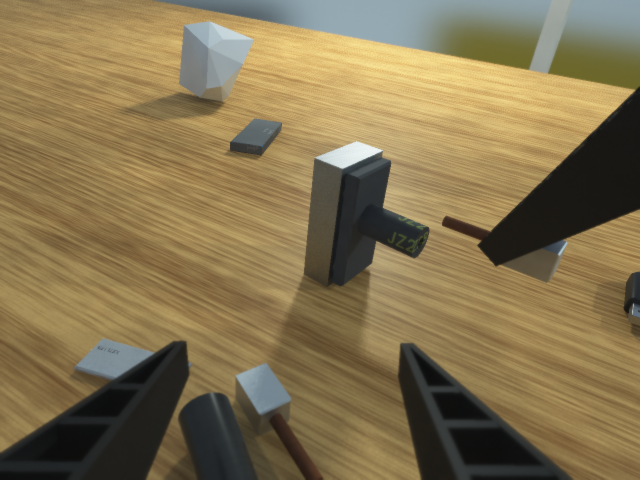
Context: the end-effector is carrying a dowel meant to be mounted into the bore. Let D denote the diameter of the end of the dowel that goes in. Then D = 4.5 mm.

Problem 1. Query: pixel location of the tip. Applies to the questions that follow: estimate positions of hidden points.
(444, 220)

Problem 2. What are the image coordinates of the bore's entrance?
(420, 242)

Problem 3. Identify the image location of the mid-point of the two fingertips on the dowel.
(494, 246)

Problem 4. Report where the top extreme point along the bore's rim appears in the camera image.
(423, 236)

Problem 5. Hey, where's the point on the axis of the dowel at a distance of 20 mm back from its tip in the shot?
(493, 238)

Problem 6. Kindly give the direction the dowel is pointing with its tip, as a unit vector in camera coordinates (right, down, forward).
[-0.78, -0.37, 0.51]

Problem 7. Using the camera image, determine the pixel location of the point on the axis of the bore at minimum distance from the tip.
(438, 250)

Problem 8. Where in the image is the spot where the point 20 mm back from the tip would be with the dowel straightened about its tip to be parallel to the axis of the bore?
(492, 240)

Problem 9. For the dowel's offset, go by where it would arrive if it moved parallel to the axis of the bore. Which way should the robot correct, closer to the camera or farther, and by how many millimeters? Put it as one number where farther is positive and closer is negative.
+11 mm

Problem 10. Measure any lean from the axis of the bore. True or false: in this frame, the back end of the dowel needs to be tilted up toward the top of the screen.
False

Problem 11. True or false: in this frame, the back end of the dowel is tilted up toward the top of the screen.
True

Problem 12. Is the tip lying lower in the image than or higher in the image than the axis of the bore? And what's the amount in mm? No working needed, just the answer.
12 mm higher

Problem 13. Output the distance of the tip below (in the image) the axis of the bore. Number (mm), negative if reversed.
-12

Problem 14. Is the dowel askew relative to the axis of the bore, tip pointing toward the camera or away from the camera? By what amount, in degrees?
2° away
